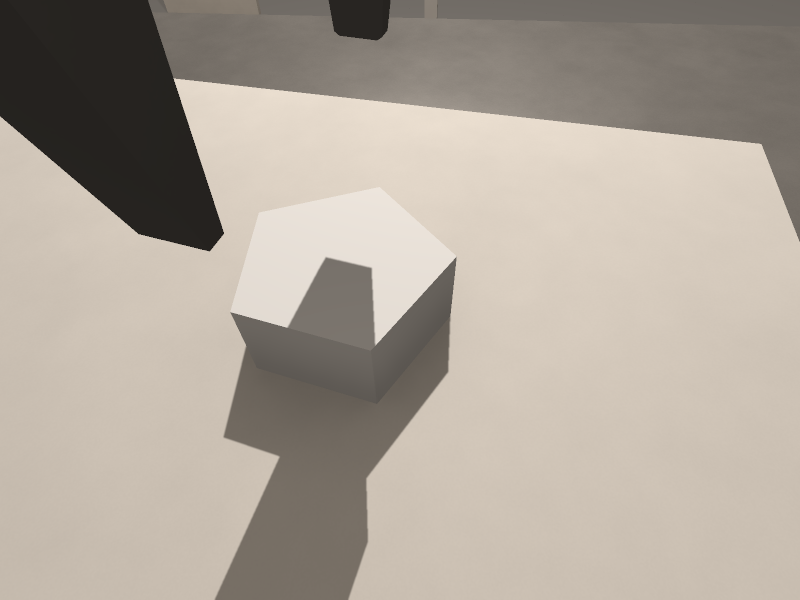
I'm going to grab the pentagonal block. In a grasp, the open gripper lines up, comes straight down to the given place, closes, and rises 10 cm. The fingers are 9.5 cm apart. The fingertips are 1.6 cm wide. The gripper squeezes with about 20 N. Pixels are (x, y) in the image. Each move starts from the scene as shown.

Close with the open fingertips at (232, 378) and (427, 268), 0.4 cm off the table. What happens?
It's held firmly, and lifts cleanly.

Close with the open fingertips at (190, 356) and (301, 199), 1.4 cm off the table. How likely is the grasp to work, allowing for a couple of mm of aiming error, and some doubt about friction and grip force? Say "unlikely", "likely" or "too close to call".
unlikely

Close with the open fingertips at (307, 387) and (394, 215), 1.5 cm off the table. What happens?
It's held firmly, and lifts cleanly.

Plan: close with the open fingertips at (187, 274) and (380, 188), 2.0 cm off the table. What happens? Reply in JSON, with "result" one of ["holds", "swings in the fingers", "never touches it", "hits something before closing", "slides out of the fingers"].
{"result": "slides out of the fingers"}

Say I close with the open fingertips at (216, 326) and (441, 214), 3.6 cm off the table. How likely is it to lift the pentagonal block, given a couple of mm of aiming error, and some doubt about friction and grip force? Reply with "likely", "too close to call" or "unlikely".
too close to call

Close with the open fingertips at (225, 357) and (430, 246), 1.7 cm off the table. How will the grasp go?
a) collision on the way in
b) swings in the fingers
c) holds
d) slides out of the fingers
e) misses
c

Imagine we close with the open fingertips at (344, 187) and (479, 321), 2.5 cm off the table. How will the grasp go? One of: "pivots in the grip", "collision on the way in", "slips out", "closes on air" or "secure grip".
secure grip

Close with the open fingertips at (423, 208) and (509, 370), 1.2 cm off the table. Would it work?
No

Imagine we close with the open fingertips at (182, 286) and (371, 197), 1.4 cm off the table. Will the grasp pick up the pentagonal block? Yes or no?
No

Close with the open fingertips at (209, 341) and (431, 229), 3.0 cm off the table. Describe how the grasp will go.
It's held firmly, and lifts cleanly.

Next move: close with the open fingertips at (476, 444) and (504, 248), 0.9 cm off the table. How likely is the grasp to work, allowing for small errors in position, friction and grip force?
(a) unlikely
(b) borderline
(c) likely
a

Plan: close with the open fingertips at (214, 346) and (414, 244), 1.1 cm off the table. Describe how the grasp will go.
It's held firmly, and lifts cleanly.
